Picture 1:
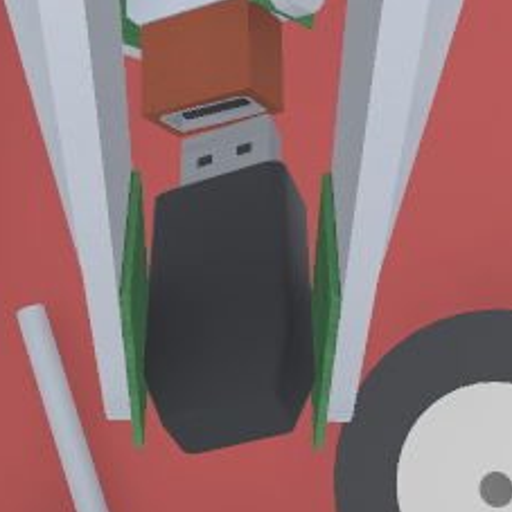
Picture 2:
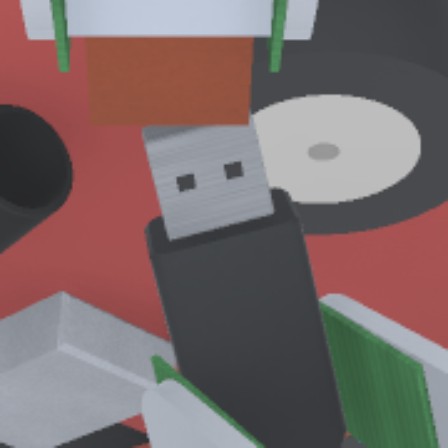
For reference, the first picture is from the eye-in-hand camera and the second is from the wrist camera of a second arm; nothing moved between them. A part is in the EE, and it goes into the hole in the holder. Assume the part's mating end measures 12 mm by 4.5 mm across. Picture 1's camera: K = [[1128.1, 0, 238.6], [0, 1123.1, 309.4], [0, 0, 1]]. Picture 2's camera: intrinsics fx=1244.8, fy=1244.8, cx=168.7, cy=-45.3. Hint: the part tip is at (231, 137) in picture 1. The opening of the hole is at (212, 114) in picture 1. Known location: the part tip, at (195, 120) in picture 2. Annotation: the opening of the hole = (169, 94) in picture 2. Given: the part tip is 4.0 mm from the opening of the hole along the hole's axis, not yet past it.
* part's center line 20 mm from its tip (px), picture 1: (230, 249)
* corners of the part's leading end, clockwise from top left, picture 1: (181, 138), (268, 111), (281, 136), (195, 163)
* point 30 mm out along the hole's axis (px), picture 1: (214, 338)
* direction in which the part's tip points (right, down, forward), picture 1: [0.00, -0.76, 0.66]
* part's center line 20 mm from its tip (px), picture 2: (234, 283)
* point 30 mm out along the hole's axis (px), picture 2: (169, 268)
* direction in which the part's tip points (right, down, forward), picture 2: [-0.22, -0.94, -0.24]
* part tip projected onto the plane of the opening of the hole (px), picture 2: (196, 95)
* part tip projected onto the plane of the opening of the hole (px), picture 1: (231, 109)
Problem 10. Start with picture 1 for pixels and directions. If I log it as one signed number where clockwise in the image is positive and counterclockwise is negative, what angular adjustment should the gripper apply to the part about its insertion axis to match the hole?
-9°
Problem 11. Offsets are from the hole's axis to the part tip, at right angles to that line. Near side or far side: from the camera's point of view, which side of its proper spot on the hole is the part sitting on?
Near side
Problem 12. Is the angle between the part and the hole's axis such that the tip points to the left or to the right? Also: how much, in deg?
1 degree right
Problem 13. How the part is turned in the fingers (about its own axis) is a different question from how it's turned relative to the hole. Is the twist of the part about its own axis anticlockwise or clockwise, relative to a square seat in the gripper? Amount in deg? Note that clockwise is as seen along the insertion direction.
23 degrees anticlockwise
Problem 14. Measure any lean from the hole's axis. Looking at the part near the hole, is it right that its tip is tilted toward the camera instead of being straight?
No
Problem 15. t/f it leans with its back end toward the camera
true
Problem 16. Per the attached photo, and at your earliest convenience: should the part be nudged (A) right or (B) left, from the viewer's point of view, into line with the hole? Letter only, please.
B
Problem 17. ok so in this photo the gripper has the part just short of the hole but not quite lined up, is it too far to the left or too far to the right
too far to the right
